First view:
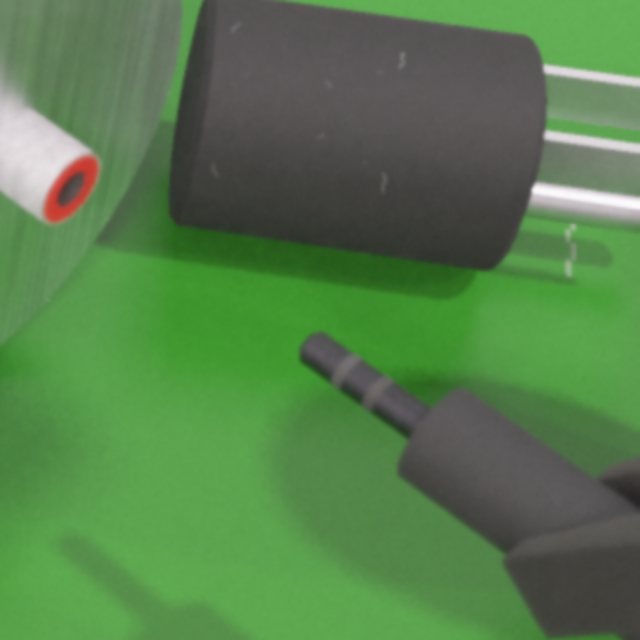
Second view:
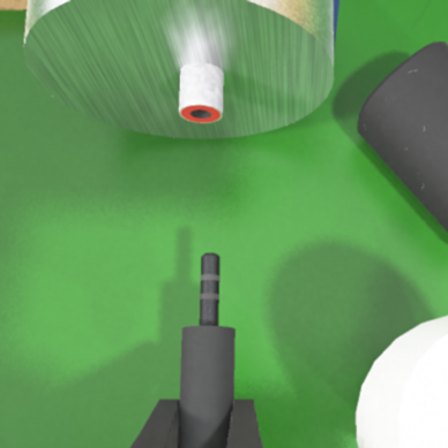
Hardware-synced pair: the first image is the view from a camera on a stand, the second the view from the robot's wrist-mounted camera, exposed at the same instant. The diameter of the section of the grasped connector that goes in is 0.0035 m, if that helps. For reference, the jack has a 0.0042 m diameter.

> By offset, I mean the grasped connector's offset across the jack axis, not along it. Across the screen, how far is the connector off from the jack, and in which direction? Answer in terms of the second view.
2.6 mm to the right

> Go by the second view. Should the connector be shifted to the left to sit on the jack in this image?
Yes

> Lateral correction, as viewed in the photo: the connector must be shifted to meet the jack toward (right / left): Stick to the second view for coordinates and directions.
Left

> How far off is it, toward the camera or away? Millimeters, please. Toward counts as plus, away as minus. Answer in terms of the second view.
-0.6 mm
